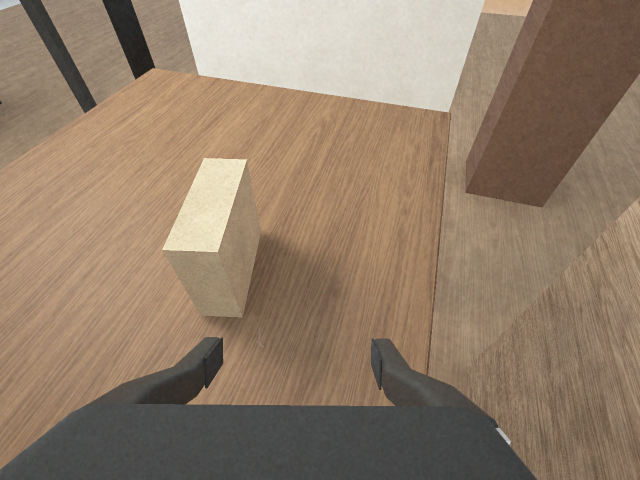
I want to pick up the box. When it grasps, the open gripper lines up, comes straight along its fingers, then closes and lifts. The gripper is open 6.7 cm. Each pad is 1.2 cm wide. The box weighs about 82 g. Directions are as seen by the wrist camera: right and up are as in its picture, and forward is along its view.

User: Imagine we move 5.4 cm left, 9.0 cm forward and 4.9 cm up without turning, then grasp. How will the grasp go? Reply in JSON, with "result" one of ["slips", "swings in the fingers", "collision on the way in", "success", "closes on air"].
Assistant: {"result": "collision on the way in"}

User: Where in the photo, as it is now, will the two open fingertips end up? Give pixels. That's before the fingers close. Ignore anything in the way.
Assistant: [185, 242] and [277, 242]

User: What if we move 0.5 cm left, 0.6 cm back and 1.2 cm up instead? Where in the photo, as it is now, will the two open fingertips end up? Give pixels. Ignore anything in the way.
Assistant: [208, 326] and [362, 328]

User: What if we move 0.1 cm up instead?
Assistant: [223, 348] and [371, 349]

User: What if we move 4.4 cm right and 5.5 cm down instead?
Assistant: [319, 471] and [467, 473]

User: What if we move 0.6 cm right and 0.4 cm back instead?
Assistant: [234, 353] and [386, 354]
